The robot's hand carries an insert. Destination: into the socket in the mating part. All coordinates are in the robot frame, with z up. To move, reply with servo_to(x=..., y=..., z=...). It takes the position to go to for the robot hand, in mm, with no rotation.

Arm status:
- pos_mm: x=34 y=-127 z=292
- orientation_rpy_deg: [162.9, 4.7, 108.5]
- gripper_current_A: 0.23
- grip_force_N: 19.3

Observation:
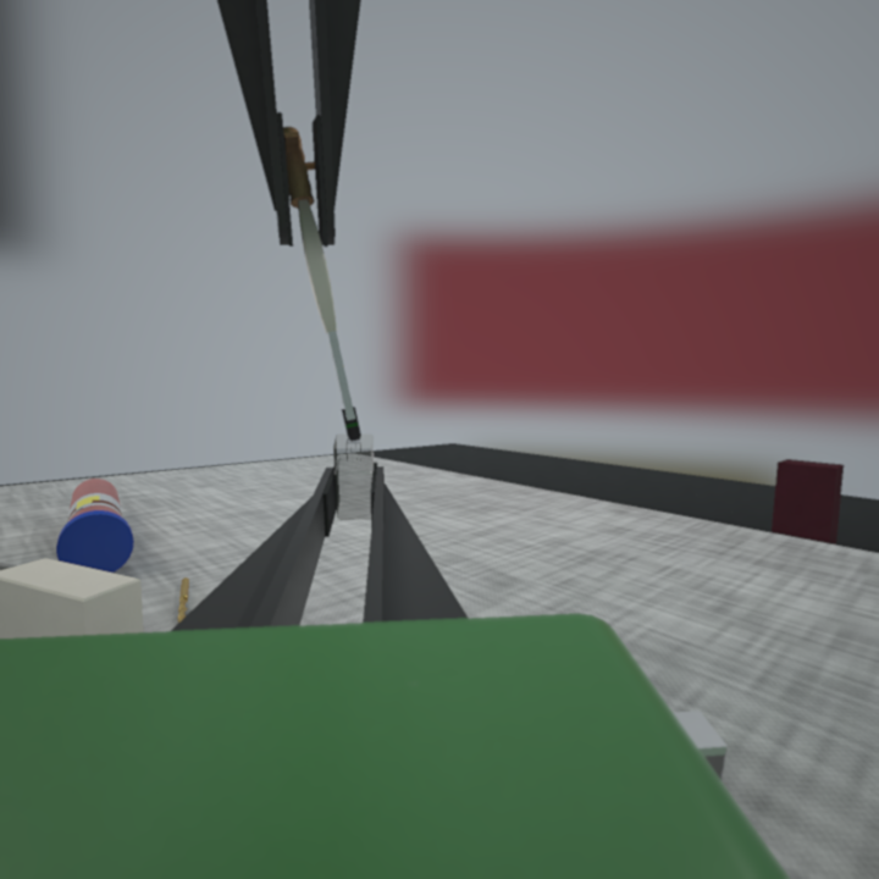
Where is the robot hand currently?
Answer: x=34 y=-127 z=292

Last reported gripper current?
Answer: 0.23 A

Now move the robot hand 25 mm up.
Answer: servo_to(x=34, y=-127, z=317)
